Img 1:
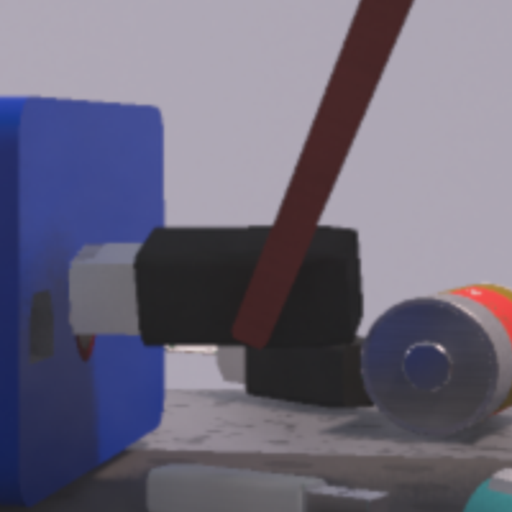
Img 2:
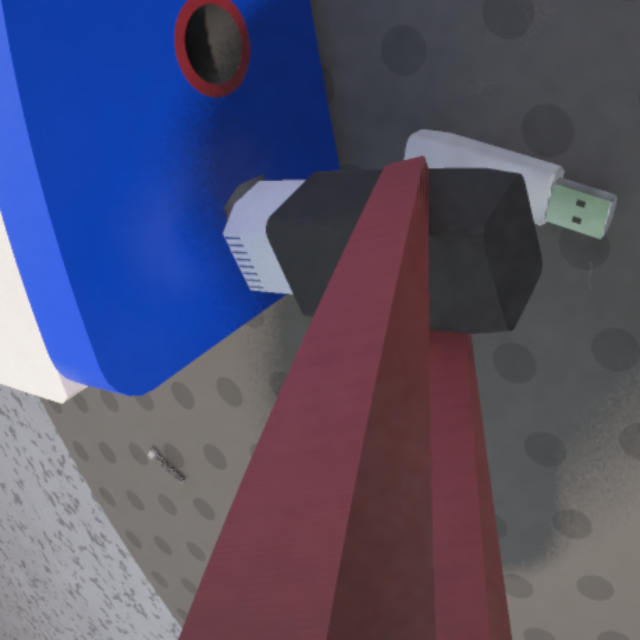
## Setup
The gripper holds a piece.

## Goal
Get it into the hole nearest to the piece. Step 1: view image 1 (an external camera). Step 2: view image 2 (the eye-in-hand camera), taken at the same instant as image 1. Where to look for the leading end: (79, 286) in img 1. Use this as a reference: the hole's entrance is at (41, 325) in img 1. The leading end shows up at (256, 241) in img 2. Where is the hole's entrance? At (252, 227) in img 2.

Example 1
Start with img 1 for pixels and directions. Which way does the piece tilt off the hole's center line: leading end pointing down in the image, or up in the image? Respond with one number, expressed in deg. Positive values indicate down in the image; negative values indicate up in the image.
2
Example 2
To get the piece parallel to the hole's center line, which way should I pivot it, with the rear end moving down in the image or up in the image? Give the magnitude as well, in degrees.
2° down
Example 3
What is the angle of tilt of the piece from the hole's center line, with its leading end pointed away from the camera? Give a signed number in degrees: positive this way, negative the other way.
1
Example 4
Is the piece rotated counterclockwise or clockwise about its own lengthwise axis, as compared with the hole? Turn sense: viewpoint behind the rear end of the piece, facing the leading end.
Counterclockwise
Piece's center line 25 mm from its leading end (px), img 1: (212, 285)
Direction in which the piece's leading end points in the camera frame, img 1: [-0.93, 0.05, 0.36]
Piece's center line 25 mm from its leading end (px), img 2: (369, 245)
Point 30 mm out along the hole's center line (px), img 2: (382, 226)
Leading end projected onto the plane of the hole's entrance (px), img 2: (227, 241)
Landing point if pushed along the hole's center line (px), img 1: (41, 285)
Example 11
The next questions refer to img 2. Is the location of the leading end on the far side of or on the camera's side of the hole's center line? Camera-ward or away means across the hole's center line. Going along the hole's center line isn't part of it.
Camera's side
